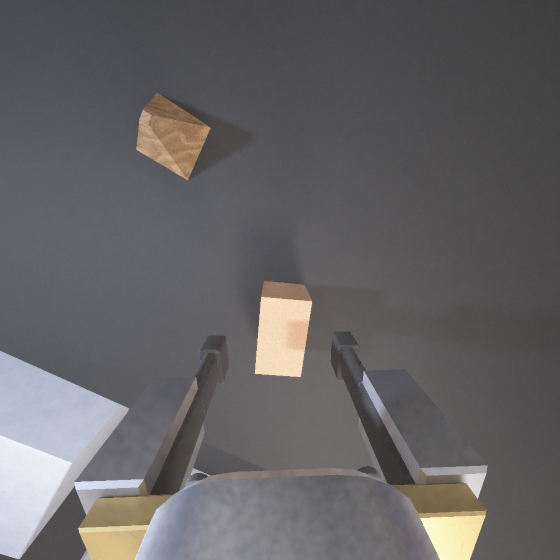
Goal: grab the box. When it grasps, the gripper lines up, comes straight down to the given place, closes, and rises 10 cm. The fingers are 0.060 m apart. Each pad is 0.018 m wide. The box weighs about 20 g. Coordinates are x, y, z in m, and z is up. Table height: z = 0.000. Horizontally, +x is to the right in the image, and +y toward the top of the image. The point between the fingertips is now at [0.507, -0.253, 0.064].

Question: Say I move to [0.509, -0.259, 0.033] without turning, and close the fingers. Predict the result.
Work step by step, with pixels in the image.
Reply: Open fingertips: [240, 332] and [322, 330]
Their height above the table: 0.033 m
Way in: clear.
The fingers overlap it by 0.006 m from their tips.
Width at the pads: 0.036 m
Once gripped, the pads press on it about 5° from head-on.
Weight: about 20 g
Center of mass: [281, 326], 0.003 m horizontally from the middle of where it's gripped
The pads can hold that.
Answer: It's held firmly, and lifts cleanly.

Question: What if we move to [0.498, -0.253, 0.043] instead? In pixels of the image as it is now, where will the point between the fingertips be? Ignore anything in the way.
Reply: [264, 331]
